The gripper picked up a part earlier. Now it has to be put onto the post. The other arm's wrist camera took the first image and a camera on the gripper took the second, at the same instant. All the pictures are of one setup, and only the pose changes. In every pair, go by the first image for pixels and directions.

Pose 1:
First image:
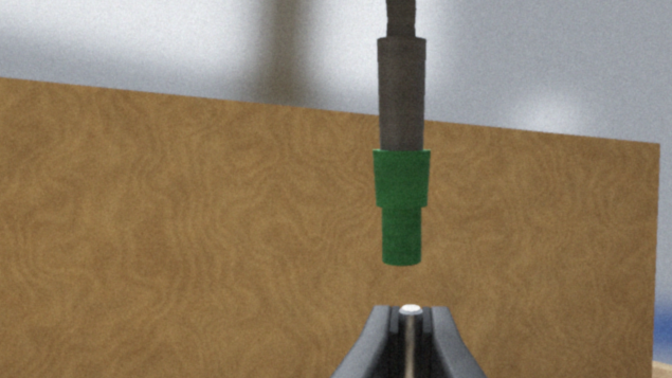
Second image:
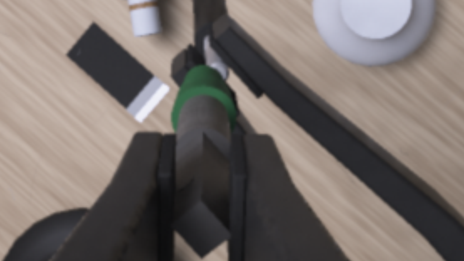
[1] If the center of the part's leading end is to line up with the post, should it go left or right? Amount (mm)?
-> right, 3 mm

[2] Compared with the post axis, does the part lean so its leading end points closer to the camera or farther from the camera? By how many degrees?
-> closer, 1 degree

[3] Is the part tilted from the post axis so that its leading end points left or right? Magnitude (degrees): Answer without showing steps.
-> right, 1 degree

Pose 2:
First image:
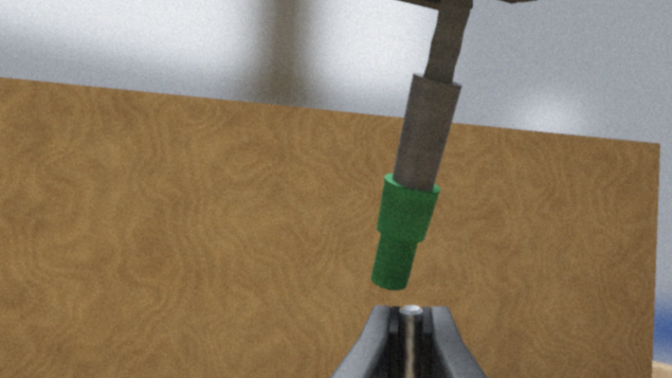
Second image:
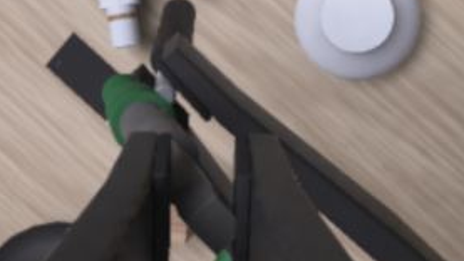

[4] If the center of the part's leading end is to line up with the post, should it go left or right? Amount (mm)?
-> right, 6 mm

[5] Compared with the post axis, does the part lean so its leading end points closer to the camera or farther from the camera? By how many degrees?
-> farther, 9 degrees

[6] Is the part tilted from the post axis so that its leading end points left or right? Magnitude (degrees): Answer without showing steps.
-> left, 12 degrees

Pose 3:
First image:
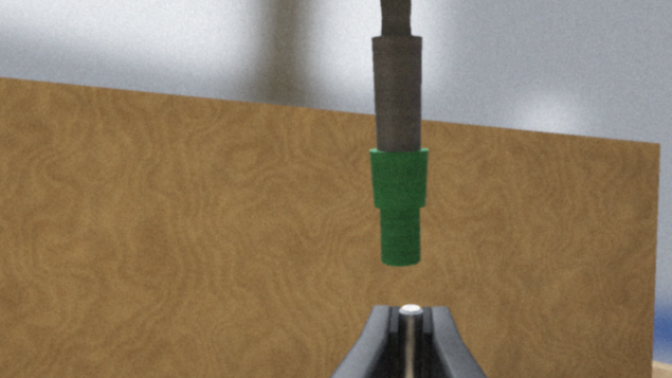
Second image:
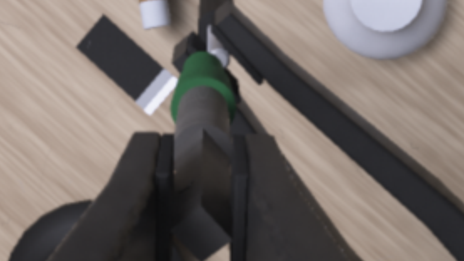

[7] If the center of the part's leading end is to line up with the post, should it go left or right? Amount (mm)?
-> right, 3 mm

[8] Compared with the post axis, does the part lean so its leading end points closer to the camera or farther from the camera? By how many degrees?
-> farther, 2 degrees

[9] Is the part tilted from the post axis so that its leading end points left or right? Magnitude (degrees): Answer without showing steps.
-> right, 2 degrees

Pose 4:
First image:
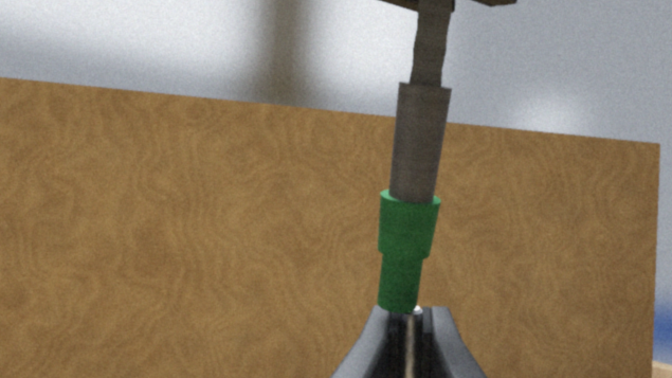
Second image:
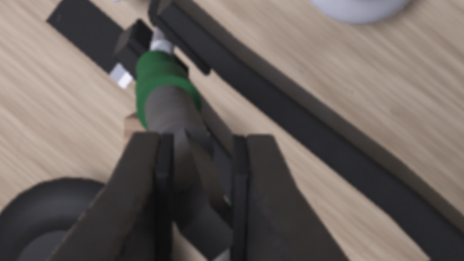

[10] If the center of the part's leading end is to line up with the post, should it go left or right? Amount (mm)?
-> right, 4 mm

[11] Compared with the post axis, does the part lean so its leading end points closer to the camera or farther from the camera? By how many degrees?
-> farther, 6 degrees

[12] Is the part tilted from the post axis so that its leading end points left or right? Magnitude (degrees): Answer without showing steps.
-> left, 6 degrees

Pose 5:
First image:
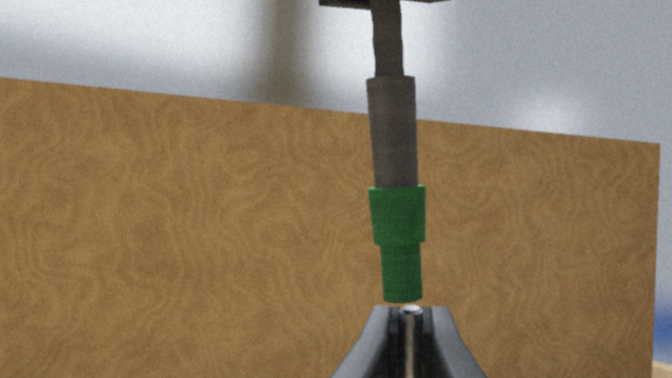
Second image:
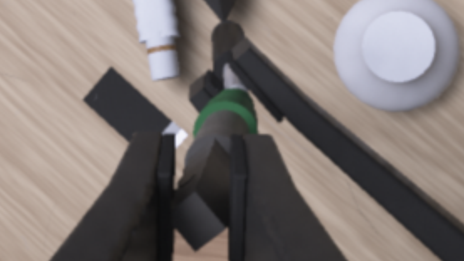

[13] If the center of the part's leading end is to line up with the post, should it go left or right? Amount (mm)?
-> right, 2 mm

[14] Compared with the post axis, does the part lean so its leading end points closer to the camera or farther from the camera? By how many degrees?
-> closer, 4 degrees

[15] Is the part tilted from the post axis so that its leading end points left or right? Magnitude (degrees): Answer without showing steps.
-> right, 4 degrees

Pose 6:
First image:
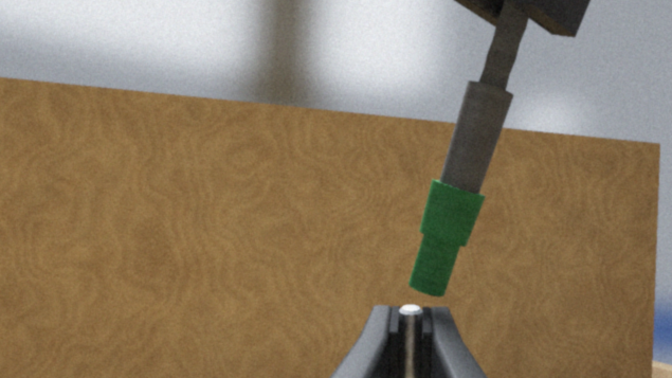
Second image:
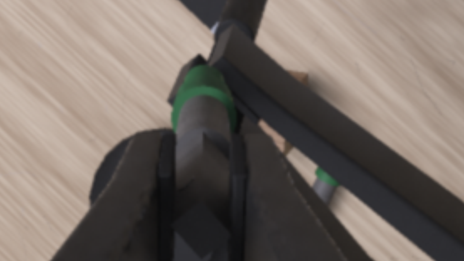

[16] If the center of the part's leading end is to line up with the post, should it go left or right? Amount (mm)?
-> left, 4 mm

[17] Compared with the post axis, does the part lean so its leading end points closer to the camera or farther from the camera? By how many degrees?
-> closer, 3 degrees

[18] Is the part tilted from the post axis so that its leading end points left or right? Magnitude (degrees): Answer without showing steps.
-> left, 16 degrees
